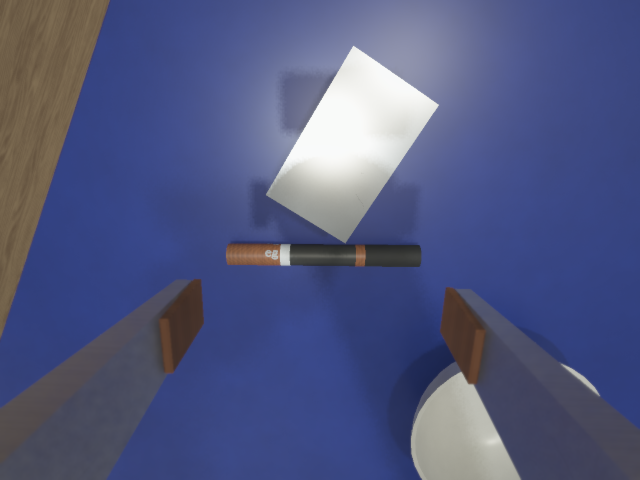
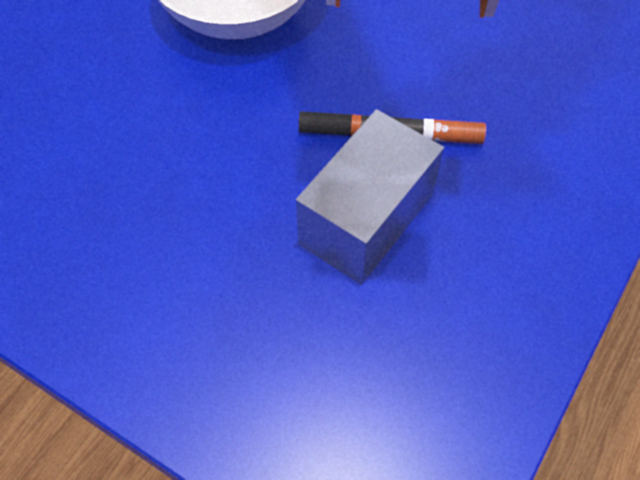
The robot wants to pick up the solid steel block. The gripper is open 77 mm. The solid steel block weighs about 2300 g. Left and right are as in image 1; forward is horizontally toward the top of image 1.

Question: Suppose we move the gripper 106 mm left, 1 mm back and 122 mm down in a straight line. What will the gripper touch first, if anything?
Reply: Nothing
